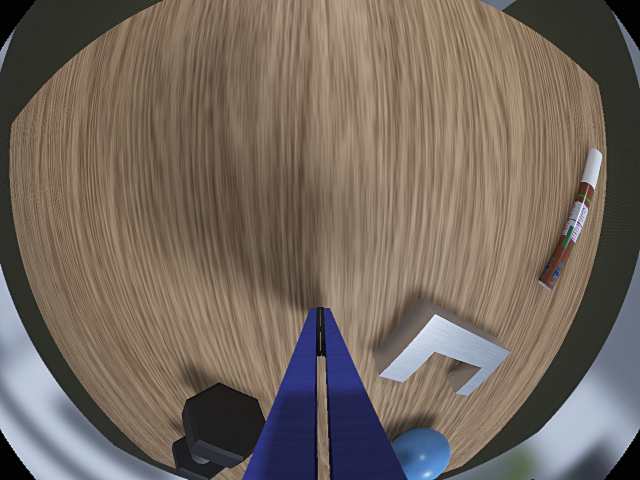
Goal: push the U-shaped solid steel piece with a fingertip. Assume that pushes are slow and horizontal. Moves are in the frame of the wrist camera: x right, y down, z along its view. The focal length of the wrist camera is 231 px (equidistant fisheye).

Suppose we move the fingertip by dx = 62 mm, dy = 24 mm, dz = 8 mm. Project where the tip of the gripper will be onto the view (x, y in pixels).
(415, 341)

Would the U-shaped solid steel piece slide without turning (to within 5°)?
Yes.
